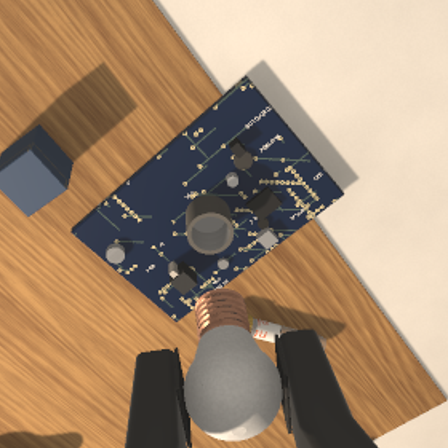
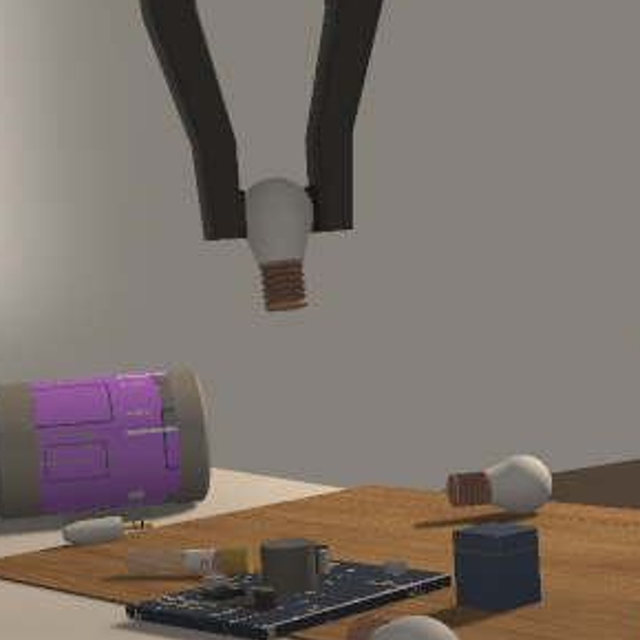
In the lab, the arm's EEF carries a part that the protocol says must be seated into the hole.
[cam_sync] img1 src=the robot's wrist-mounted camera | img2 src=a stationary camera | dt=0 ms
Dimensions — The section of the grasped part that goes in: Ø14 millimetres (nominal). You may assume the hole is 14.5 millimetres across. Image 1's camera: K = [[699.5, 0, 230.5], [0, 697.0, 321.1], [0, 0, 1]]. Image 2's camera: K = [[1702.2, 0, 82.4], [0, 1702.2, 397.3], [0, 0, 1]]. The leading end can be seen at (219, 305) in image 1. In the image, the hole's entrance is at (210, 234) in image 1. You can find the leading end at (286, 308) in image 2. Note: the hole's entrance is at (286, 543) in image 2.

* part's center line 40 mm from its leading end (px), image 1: (238, 428)
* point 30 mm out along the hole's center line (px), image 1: (216, 276)
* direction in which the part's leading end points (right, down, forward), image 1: [-0.12, -0.72, 0.69]
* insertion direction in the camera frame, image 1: [-0.09, -0.59, 0.80]
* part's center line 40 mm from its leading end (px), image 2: (271, 181)
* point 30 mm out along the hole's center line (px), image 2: (280, 452)
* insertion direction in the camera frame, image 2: [0.08, 0.99, 0.08]
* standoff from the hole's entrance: 77.2 mm
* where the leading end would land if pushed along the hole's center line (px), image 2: (302, 554)
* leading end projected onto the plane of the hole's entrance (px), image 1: (202, 182)

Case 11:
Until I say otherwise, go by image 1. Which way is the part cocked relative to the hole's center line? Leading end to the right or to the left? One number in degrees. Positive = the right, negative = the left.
-1

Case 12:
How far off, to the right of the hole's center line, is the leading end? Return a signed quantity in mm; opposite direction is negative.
-0.2

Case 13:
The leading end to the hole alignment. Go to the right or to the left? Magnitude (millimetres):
right, 0.2 mm

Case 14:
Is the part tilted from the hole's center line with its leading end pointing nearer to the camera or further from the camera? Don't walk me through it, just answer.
nearer

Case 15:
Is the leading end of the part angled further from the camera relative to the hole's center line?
no

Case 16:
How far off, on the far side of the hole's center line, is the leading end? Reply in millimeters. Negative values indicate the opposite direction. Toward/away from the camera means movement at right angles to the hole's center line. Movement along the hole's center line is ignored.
-21.0

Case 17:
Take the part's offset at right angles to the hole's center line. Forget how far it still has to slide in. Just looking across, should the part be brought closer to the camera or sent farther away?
farther away

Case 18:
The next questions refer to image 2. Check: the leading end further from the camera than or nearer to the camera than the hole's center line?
nearer

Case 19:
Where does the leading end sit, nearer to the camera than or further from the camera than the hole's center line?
nearer
